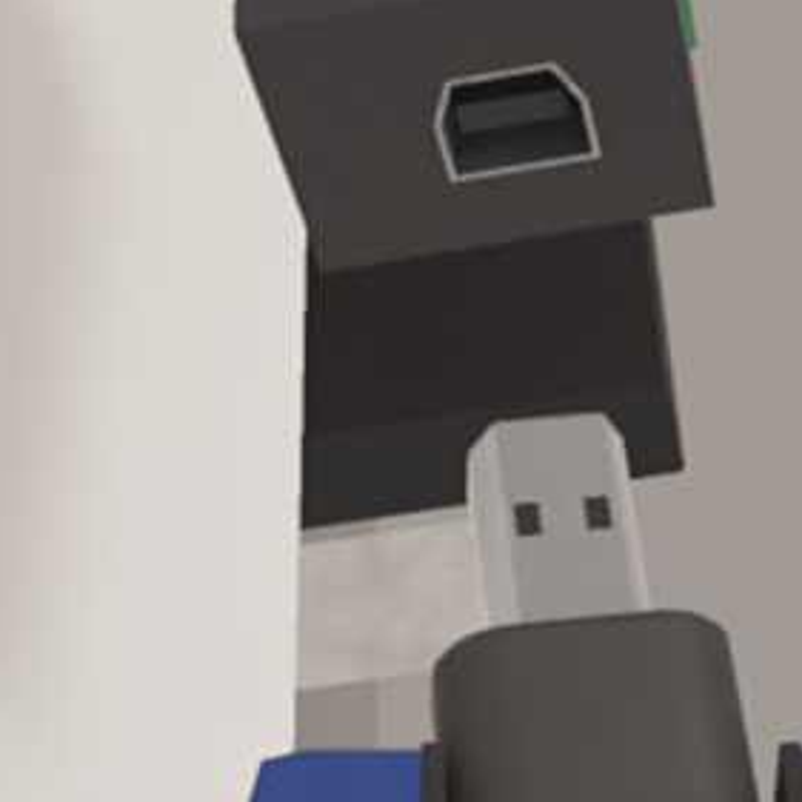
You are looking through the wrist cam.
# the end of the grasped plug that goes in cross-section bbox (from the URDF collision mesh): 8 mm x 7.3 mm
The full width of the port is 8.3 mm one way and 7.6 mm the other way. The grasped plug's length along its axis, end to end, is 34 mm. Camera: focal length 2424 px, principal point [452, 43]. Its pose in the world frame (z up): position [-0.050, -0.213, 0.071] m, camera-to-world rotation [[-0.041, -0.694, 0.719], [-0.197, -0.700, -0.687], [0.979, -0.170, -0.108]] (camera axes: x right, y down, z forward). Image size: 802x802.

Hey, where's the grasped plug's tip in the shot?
[544, 448]
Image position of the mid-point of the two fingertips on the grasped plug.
[609, 788]
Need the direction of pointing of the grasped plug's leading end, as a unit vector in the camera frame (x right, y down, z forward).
[-0.11, -0.79, 0.60]
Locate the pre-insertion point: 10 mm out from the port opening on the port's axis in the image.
[523, 251]
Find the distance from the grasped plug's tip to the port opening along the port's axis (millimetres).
21.3
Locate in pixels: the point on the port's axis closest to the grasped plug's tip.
[537, 417]
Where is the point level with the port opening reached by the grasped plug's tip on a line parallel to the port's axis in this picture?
[519, 152]
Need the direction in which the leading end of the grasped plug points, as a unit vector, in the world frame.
[0.99, 0.16, -0.04]
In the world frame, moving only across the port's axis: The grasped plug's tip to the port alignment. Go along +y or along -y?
+y
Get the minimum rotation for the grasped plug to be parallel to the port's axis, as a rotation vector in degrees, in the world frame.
[0, -2, -9]
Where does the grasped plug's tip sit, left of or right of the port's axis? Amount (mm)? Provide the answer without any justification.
0.2 mm right
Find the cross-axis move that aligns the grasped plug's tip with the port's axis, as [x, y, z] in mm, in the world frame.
[0.0, 2.6, 0.1]
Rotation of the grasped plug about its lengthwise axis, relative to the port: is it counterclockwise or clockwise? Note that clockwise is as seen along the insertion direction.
clockwise
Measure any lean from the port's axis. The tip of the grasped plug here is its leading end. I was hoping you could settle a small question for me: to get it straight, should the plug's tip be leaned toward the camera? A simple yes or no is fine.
No
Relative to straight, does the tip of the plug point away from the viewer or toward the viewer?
toward
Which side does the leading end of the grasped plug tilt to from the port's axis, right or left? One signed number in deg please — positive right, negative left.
-3.3
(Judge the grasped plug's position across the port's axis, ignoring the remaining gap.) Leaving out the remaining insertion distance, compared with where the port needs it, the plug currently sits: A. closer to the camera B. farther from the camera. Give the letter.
B
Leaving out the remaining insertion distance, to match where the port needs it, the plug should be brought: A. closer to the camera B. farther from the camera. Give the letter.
A
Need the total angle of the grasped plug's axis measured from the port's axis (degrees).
9.7
